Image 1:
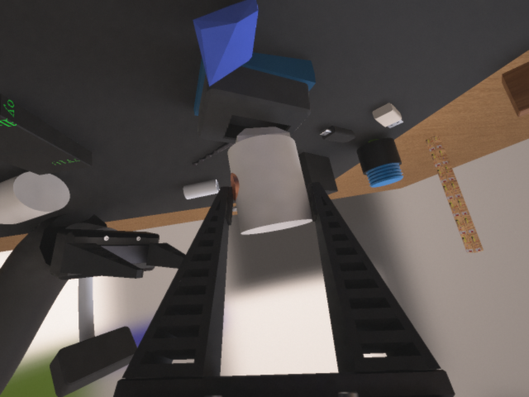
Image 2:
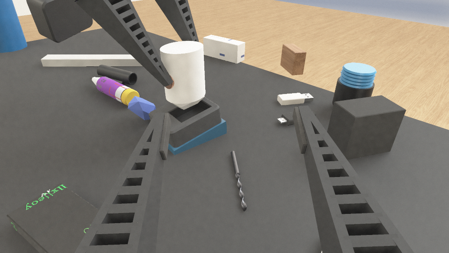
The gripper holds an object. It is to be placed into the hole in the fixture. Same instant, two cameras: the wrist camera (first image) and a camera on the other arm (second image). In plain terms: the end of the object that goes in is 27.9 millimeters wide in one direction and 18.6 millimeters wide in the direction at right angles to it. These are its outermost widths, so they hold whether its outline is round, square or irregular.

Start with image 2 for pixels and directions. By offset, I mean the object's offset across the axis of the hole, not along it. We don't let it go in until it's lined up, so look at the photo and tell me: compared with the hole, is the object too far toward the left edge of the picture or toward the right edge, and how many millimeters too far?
Toward the left edge, 2 mm
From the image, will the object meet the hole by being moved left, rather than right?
No
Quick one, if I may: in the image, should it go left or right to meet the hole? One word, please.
right
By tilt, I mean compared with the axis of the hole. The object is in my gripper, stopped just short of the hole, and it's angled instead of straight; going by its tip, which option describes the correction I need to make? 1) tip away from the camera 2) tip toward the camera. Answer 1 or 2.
1
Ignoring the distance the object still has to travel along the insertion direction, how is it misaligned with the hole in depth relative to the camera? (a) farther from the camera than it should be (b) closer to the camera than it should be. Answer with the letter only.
a
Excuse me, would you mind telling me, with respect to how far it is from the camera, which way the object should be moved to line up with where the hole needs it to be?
Nearer the camera
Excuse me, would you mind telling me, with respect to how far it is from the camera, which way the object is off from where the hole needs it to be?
Too far from the camera
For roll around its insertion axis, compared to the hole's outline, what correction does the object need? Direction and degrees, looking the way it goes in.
Clockwise 8.8°
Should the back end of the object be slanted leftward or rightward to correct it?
It should be slanted leftward.
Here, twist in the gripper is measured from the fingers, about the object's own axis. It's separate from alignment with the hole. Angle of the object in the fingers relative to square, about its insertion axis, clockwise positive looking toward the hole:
+14.2°
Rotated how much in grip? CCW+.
-14.2°
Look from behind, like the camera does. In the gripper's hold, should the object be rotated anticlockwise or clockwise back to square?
It should be rotated anticlockwise by 14.2 degrees.
